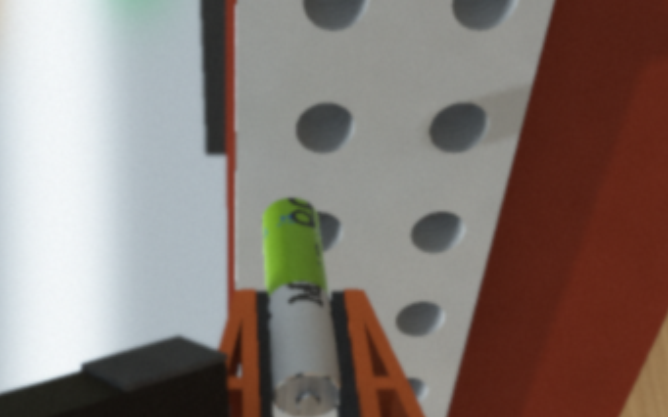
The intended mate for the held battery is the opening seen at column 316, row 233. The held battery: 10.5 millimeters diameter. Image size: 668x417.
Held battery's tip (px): [289, 219]
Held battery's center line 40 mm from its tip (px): [305, 378]
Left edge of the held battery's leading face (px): [263, 222]
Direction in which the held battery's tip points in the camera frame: [-0.01, -0.68, 0.73]
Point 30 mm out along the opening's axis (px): [327, 334]
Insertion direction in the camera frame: [0.00, -0.69, 0.72]
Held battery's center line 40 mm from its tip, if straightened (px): [303, 379]
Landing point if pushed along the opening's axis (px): [286, 173]
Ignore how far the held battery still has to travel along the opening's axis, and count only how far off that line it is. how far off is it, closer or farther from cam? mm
closer, 16.0 mm
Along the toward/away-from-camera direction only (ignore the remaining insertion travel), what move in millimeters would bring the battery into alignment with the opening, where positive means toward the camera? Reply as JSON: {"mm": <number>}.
{"mm": -16.0}
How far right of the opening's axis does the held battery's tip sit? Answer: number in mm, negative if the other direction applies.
-4.9
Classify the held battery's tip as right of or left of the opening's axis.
Left
